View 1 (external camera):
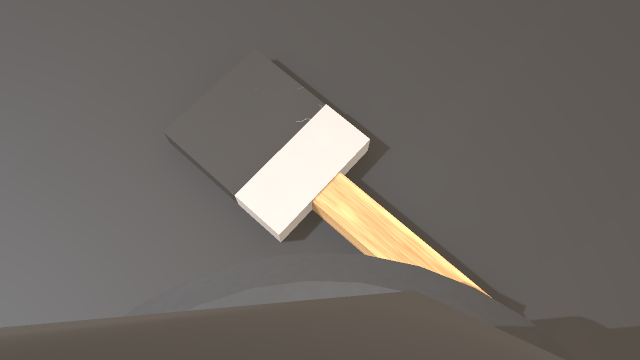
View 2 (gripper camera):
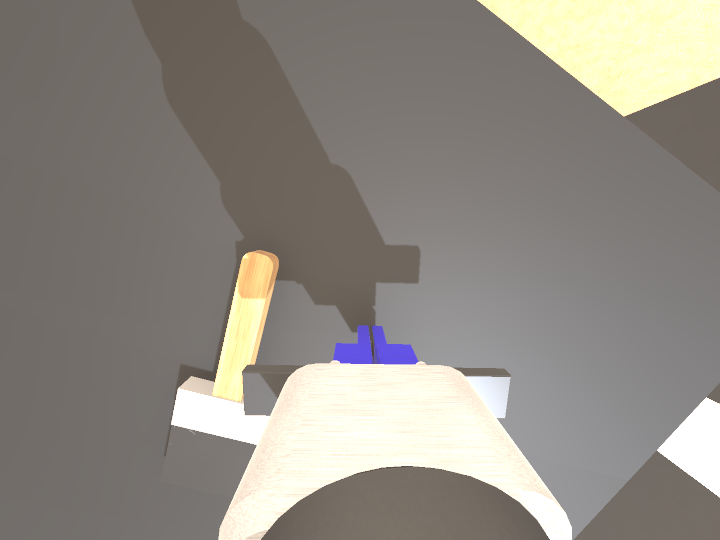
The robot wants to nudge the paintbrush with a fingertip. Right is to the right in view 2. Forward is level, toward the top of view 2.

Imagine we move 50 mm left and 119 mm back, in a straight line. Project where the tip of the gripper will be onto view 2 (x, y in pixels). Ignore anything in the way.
(296, 497)

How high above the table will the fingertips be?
8 mm

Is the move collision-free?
Yes
